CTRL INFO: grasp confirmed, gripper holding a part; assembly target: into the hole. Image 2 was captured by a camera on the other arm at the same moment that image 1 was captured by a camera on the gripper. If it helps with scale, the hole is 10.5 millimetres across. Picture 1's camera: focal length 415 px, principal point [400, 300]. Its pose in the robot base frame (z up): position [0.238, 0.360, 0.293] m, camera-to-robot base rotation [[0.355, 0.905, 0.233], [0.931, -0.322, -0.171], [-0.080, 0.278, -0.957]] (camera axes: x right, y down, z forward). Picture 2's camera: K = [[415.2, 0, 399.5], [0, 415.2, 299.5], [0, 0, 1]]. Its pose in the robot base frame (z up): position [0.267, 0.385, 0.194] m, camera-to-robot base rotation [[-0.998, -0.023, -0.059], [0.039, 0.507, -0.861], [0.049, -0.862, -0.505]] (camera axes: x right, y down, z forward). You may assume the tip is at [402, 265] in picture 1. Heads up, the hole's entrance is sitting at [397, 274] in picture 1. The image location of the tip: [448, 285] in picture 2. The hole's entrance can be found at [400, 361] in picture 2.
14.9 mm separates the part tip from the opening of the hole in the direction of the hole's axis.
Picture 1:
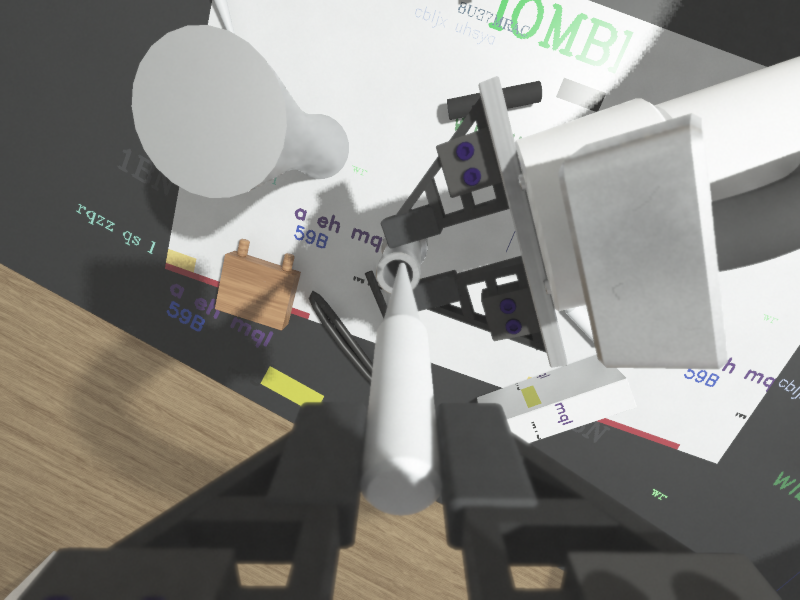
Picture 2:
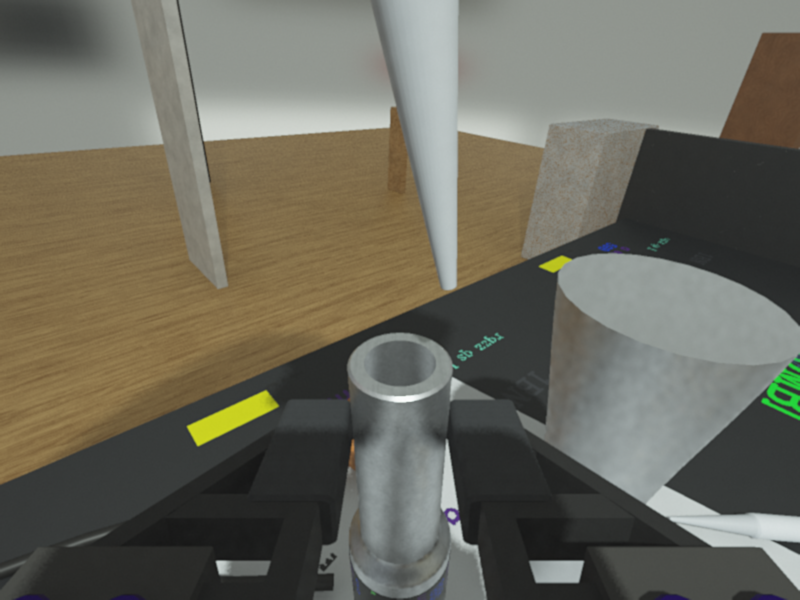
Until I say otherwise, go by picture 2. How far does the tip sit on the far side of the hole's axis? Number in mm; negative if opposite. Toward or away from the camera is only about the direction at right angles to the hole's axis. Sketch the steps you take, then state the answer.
Picture 2: tip at [448, 285], hole at [400, 361]
Picture 1: tip at [402, 265], hole at [397, 274]
Let g be the gap along the axis, d the offset away from picture 2's camera, and s the offset to the right in picture 2
s ≈ 5.9 mm
In picture 2 it looks 8.8 mm out along the axis: 0.78 g + 0.63 d - 0.04 s = 8.8
In picture 1 it looks 0.7 mm across the axis (right is positive): -0.88 d - 0.48 s = 0.7
Solving: g = 14.8 mm, d = -4.0 mm
Answer: -4.0
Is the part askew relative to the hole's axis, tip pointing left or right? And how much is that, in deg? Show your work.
Tip at [448, 285]
20 mm back along its center line: [426, 99]
If it were straight, that would be at [461, 96]
The difference has a component of 35.1 px left
At about 10.81 px/mm, that's 35.1 / 10.81 = 3.2 mm
Its tail end leans asin(3.2 / 20) = 9° that way, so its tip points right
Answer: Right, 9°
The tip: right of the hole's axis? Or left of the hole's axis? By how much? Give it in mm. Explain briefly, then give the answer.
Tip at [448, 285], hole at [400, 361]
Gap along the axis ≈ 14.9 mm
Pushed straight in, it lands at [441, 382]
Its miss has a component of 42.3 px right
Scale that way ≈ 7.15 px/mm
Offset = 42.3 / 7.15 = 5.9 mm
Answer: Right, 5.9 mm
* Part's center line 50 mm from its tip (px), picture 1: [401, 366]
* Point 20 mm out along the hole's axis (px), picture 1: [393, 292]
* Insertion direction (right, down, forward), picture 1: [0.06, -0.32, 0.95]
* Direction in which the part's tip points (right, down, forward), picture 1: [0.01, -0.46, 0.89]
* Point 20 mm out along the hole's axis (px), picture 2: [400, 231]
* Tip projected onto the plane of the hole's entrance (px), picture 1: [404, 255]
